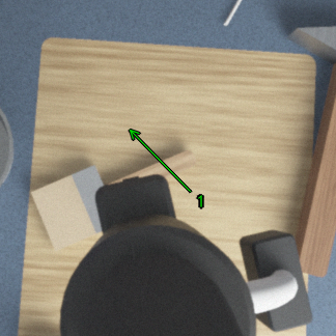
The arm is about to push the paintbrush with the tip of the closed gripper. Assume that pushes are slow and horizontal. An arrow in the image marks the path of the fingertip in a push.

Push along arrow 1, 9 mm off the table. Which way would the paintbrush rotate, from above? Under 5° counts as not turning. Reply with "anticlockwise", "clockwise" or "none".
anticlockwise
